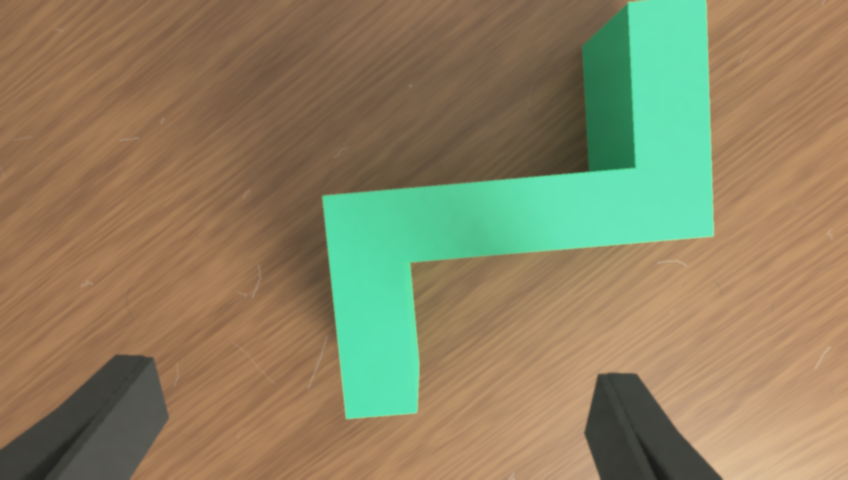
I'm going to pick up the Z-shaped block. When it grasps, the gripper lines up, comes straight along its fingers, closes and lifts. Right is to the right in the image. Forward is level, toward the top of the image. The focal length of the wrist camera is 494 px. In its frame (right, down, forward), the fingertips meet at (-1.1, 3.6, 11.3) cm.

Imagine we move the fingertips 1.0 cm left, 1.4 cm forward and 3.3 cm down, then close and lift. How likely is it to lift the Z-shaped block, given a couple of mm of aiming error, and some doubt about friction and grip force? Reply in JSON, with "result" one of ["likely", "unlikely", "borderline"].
{"result": "likely"}

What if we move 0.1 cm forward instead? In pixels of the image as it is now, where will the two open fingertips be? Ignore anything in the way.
(162, 382) and (590, 398)

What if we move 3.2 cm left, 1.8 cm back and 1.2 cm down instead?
(64, 436) and (446, 450)

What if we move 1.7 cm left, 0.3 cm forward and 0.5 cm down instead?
(101, 367) and (511, 382)
